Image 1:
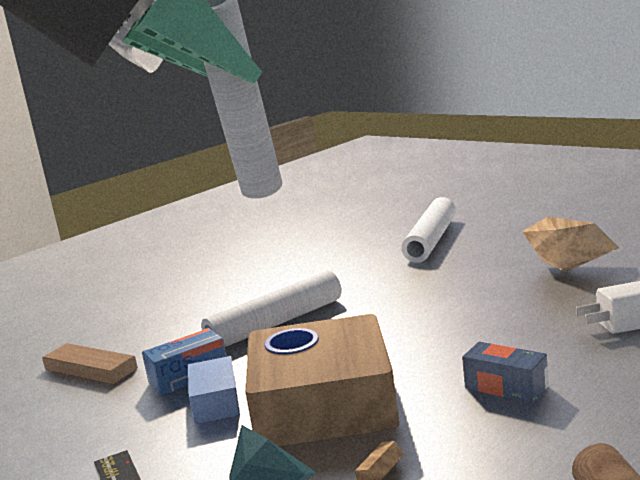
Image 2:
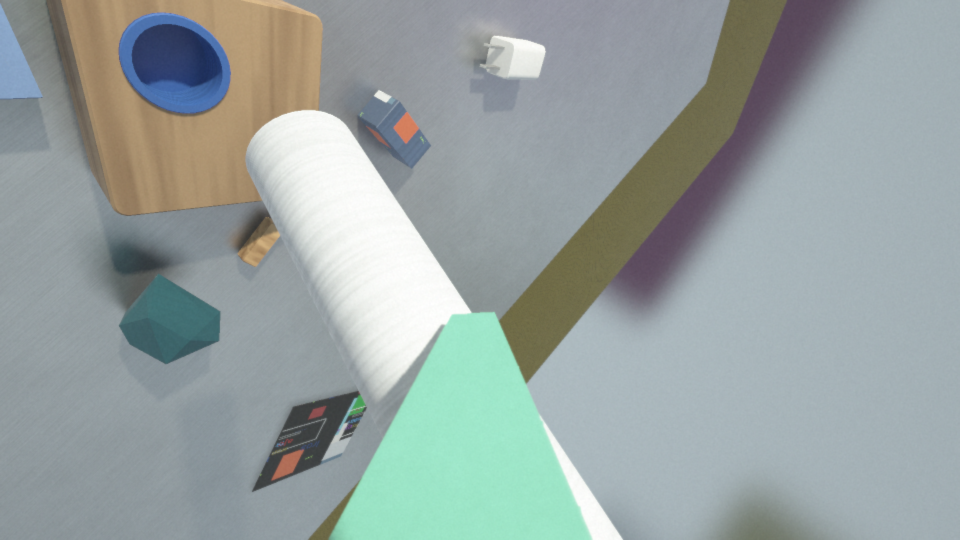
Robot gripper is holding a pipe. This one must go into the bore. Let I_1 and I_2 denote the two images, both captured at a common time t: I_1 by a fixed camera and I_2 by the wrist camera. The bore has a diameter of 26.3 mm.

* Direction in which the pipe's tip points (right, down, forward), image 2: [-0.54, -0.77, 0.34]
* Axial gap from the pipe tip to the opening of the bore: 92.7 mm
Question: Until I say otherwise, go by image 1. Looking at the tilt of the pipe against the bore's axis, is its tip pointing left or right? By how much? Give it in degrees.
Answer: 4.9° right
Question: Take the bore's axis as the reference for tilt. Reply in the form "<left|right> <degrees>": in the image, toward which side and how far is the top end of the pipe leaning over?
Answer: left 4.9
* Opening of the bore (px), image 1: (291,339)
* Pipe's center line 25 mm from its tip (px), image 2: (351,237)
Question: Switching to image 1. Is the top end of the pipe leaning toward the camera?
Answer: Yes
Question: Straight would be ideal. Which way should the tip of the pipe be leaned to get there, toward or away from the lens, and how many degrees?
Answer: Toward the lens, 17.9°
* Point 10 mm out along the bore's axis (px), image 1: (288,324)
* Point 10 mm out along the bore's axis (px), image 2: (190,75)
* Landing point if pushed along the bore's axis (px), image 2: (167,49)
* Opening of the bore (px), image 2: (180,67)
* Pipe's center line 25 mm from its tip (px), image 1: (251,148)
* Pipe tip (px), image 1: (261,186)
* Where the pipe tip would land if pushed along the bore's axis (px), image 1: (286,336)
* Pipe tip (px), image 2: (303,156)
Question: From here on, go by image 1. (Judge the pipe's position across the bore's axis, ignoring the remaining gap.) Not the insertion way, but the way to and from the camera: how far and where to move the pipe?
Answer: 5.3 mm closer to the camera
